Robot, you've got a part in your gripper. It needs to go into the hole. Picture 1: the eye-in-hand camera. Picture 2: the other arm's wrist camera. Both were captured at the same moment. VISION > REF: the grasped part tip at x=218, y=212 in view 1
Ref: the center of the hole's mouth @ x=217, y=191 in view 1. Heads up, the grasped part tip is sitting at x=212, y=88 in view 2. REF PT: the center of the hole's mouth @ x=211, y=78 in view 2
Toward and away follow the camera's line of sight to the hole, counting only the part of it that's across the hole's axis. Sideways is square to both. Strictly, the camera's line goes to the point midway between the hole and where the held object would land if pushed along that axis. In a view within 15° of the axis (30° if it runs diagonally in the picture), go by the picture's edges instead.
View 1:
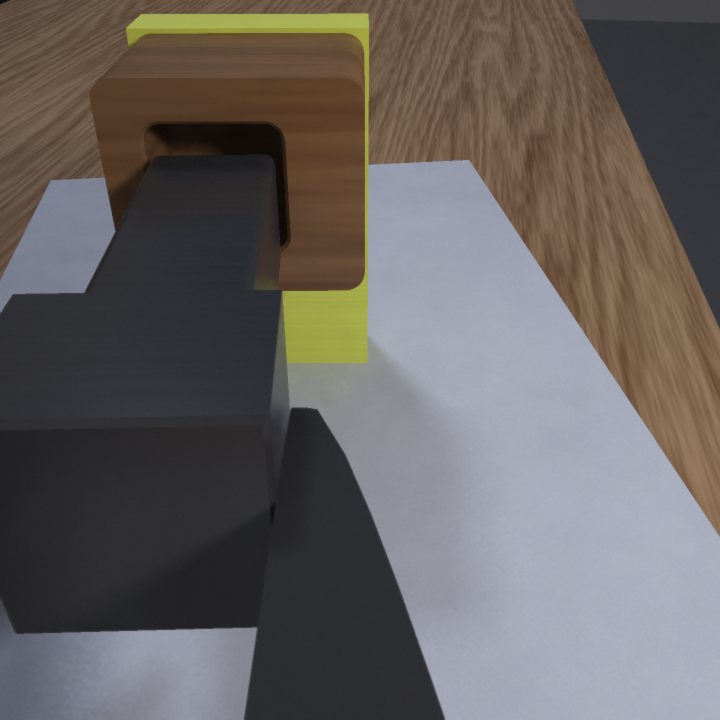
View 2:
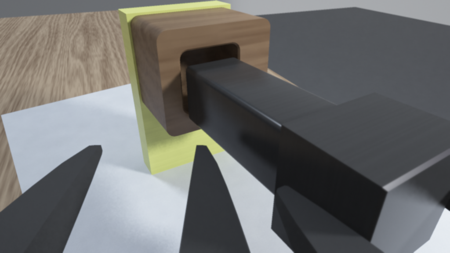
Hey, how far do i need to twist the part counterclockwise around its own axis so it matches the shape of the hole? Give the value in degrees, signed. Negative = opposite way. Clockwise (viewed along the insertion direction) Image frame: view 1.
0

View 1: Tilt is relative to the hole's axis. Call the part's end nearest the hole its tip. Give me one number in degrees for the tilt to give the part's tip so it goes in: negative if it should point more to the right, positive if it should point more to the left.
-2°

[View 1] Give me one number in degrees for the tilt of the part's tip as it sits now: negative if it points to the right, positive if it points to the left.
+2°

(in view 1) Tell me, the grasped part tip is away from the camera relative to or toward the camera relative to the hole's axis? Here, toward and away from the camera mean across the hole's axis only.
away

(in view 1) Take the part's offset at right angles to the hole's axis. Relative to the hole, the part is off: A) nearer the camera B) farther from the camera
B
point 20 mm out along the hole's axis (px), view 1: x=206, y=222
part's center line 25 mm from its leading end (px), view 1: x=206, y=254
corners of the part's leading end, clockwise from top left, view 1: x=149, y=155, x=274, y=154, x=281, y=265, x=166, y=266
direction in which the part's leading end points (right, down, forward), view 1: [-0.03, -0.57, 0.82]
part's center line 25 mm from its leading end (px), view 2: x=236, y=104
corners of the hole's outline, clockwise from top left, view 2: x=179, y=52, x=238, y=42, x=237, y=100, x=184, y=114
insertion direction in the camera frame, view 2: [-0.50, -0.43, 0.75]
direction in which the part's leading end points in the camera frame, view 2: [-0.53, -0.42, 0.74]
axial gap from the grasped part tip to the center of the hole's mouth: 1.6 mm
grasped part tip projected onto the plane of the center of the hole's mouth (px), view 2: x=211, y=88
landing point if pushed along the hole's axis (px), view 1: x=219, y=210
